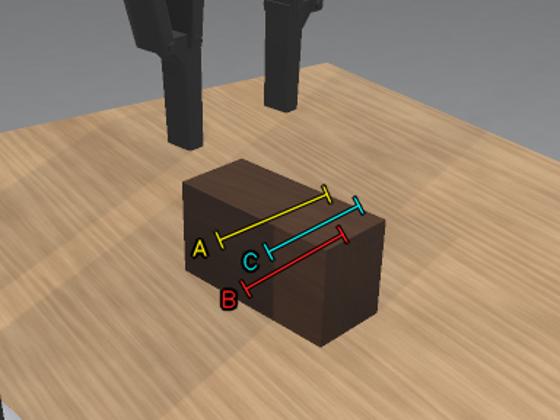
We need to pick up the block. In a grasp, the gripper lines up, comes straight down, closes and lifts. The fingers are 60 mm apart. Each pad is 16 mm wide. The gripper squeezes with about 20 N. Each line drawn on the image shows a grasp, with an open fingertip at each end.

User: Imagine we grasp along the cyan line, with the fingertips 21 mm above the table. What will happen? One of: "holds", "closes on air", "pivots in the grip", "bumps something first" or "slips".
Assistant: bumps something first
